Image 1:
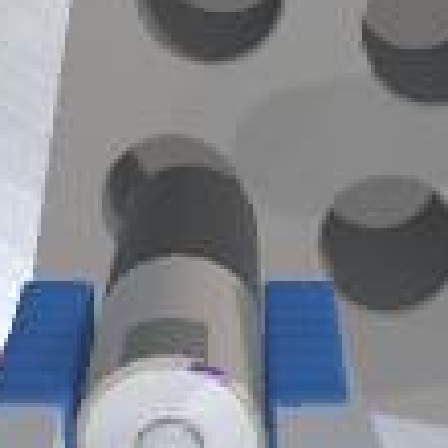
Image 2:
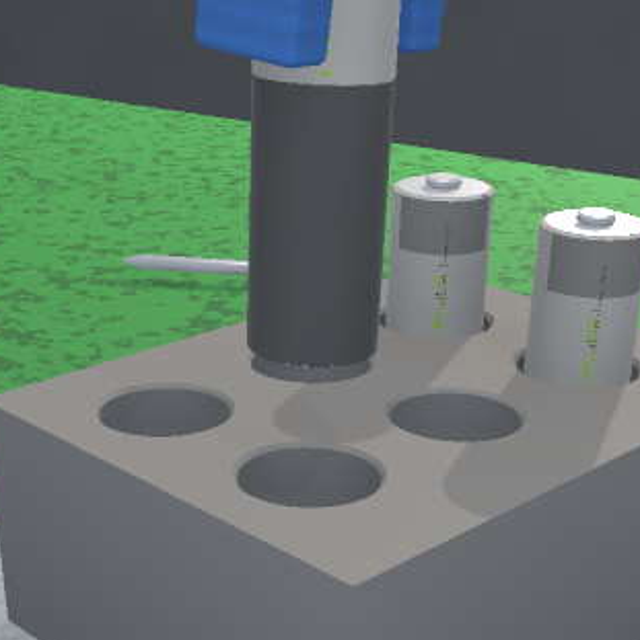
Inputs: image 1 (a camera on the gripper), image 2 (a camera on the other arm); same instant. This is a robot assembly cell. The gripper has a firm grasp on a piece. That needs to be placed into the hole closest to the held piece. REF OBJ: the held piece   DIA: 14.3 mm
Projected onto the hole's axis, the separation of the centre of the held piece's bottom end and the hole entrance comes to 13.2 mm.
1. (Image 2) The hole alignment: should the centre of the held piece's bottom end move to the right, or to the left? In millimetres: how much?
Left, 0.1 mm
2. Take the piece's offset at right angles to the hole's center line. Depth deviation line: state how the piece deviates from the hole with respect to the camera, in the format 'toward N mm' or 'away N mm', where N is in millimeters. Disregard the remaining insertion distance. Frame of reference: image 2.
away 3.8 mm
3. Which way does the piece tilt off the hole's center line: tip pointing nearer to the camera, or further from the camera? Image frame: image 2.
Nearer
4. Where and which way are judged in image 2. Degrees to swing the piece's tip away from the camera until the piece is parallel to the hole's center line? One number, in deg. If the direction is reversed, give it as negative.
2
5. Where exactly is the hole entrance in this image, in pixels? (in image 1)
[170, 208]
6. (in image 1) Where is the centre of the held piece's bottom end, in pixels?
[189, 228]
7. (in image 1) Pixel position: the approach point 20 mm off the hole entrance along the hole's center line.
[153, 269]
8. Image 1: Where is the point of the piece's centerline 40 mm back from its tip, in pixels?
[174, 389]
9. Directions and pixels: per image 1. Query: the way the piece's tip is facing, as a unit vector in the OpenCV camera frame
[0.00, -0.35, 0.94]
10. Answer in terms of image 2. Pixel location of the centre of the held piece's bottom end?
[311, 348]
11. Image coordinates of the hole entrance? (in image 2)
[308, 472]
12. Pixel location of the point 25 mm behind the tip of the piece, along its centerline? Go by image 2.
[322, 107]
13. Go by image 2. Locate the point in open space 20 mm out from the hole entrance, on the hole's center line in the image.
[312, 299]
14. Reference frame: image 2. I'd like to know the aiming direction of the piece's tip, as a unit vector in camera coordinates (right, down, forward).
[-0.04, 0.88, 0.48]
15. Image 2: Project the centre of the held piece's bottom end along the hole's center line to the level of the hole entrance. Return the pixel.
[309, 458]
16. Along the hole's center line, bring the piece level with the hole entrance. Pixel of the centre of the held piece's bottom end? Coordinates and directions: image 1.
[198, 190]
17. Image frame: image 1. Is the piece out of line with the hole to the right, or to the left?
right
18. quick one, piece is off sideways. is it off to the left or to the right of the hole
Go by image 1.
to the right
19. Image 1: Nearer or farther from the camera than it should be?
nearer
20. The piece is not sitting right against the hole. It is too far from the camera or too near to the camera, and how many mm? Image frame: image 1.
Too near to the camera, by 2.9 mm.
